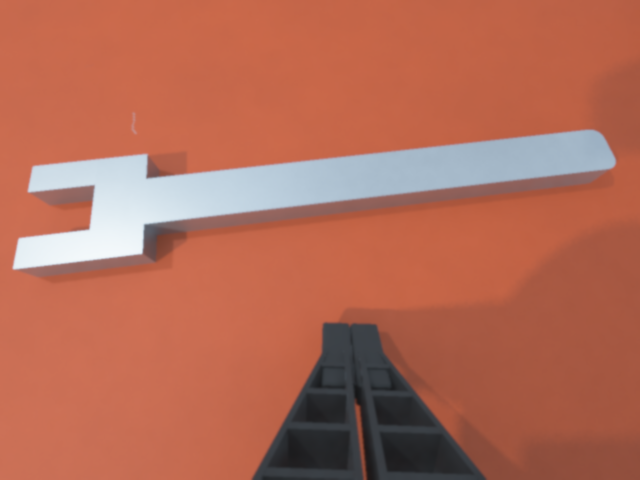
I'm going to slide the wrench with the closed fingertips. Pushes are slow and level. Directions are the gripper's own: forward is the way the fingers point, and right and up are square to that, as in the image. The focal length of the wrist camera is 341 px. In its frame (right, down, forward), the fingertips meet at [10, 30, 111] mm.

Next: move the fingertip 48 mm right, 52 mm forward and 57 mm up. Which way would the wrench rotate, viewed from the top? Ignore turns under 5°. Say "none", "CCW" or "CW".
CCW
